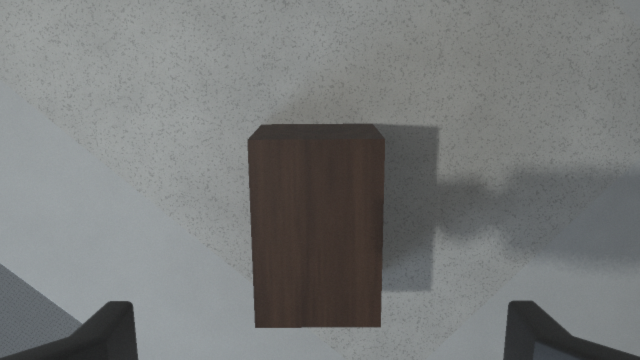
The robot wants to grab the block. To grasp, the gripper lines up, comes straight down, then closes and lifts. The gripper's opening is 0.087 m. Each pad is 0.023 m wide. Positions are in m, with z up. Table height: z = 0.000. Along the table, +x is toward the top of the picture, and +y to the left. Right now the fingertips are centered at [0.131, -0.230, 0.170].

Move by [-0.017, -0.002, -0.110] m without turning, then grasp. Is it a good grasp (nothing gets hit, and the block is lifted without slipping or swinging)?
No
